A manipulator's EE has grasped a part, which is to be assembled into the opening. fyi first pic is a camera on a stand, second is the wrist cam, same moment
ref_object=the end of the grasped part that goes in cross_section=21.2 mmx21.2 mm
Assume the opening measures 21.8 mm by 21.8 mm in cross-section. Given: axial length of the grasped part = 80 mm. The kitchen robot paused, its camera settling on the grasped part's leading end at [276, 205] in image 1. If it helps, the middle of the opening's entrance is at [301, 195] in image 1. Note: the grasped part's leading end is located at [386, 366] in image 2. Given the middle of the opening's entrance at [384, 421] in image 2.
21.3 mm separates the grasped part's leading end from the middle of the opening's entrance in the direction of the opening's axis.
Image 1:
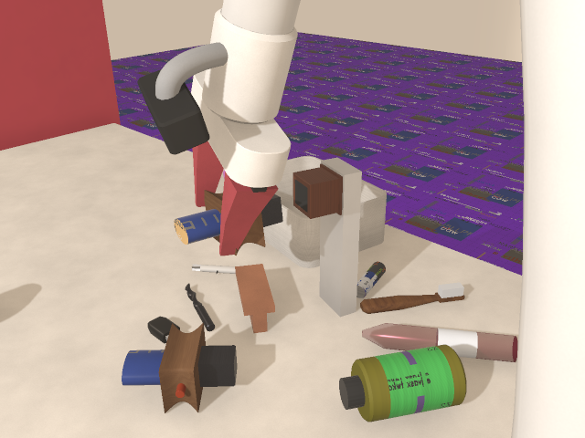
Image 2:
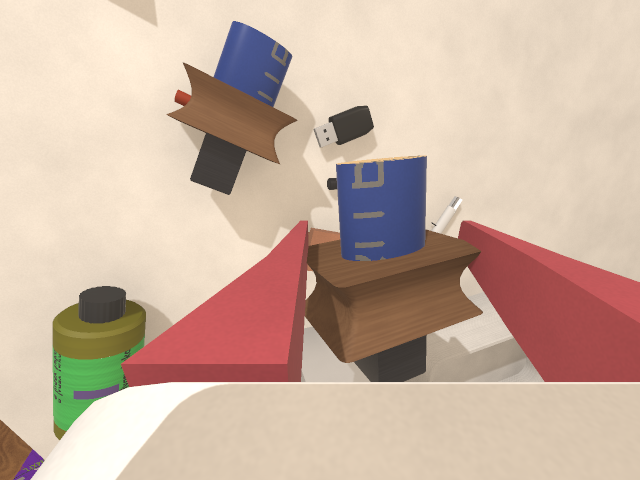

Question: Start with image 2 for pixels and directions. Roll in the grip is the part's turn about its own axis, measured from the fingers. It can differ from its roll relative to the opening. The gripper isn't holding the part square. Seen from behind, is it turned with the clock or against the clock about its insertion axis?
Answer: It's turned against the clock.
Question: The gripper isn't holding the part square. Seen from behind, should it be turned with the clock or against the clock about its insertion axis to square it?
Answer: It should be turned with the clock.
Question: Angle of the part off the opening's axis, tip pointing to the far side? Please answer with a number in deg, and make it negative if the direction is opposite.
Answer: -0.5
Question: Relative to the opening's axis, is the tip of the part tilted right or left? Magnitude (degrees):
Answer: Right, 2.3°
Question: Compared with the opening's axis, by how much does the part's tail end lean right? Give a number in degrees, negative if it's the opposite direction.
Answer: -2.3
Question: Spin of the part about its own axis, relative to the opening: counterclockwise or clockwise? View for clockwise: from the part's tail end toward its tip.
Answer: Counterclockwise
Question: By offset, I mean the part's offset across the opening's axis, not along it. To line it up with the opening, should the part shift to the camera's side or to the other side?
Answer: the camera's side
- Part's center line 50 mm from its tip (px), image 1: [218, 221]
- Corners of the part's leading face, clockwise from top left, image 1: [269, 191], [280, 197], [283, 220], [271, 214]
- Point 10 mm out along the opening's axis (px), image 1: [290, 198]
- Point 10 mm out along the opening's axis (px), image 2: [385, 401]
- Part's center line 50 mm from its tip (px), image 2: [384, 247]
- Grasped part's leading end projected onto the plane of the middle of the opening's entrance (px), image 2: [385, 408]
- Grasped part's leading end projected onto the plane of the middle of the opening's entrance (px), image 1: [299, 200]
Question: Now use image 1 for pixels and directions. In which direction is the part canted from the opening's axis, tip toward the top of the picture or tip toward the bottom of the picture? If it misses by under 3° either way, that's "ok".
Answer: ok
